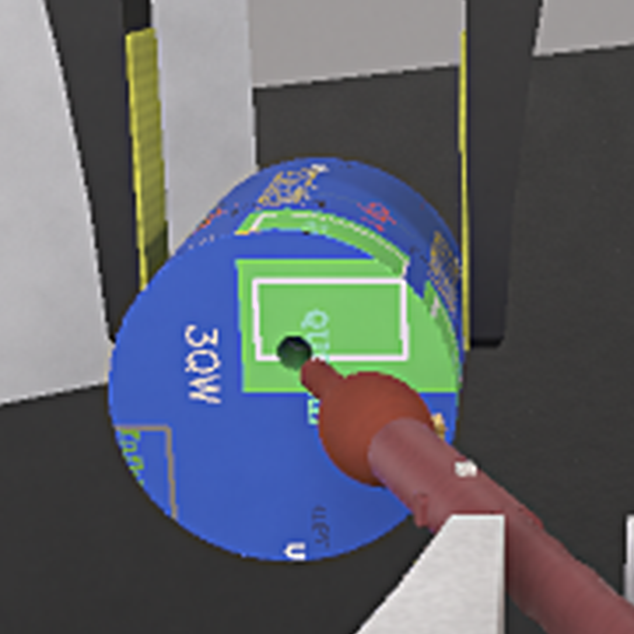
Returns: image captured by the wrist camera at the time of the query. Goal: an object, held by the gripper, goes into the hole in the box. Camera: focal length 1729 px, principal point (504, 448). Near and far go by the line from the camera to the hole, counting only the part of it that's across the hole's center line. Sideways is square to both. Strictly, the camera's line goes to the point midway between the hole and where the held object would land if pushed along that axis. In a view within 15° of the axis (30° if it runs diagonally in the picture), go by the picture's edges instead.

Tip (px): (315, 374)
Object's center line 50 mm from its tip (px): (477, 519)
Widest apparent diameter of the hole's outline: 37 px
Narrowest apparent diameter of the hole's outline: 35 px
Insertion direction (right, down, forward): [0.01, -0.33, 0.94]
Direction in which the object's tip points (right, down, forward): [-0.36, -0.28, 0.89]
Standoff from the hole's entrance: 11.4 mm
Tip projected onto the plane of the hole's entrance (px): (326, 345)
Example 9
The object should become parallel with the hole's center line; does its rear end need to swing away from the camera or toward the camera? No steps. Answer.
Away
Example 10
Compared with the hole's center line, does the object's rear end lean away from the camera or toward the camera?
Toward
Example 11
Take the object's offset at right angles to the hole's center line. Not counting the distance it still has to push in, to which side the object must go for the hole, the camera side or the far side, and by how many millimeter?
To the far side, 2.3 mm.
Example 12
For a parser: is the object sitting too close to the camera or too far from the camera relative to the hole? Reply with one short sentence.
It is too close to the camera.
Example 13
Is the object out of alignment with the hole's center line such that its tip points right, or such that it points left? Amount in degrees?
Left, 19.2°
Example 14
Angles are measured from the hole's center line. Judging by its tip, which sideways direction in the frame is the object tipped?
Left
